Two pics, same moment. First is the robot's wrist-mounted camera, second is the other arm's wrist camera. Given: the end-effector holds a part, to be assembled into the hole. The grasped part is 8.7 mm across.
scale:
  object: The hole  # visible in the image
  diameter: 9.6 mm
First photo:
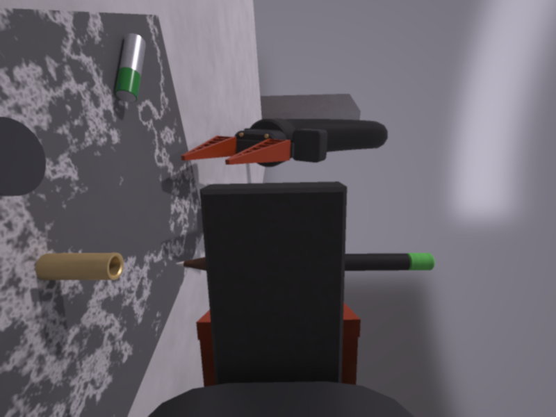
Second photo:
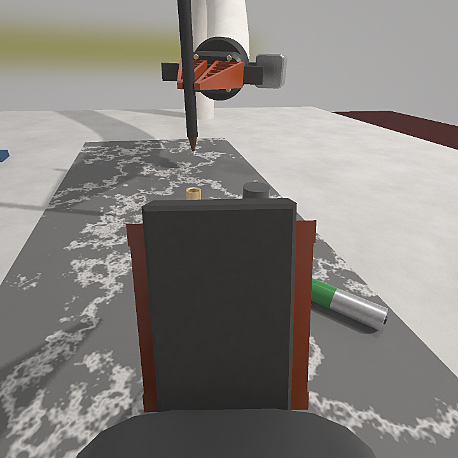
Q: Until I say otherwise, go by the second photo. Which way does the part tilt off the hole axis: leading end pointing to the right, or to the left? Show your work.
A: Leading end at [193, 155]
50 mm back along its center line: [189, 91]
If it were straight, that would be at [191, 90]
The difference has a component of 2.1 px to the left
At about 1.33 px/mm, that's 2.1 / 1.33 = 1.6 mm
Its tail end leans asin(1.6 / 50) = 2° that way, so its leading end points to the right
Answer: right

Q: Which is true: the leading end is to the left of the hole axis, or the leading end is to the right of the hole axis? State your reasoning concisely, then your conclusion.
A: Leading end at [193, 155], hole at [193, 190]
Gap along the axis ≈ 31.4 mm
Pushed straight in, it lands at [194, 189]
Its miss has a component of 1.4 px to the right
Scale that way ≈ 1.12 px/mm
Offset = 1.4 / 1.12 = 1.2 mm
Answer: right

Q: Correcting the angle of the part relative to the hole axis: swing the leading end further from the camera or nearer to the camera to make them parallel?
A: nearer
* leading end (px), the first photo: [176, 263]
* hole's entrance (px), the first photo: [115, 266]
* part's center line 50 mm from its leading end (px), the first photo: [275, 263]
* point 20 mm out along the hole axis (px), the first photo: [154, 266]
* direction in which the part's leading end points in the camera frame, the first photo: [-1.00, 0.01, -0.02]
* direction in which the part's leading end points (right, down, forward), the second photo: [0.00, 0.84, 0.55]
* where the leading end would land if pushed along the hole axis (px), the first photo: [115, 264]

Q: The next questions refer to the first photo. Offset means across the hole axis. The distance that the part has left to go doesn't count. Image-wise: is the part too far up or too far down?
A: Too far up
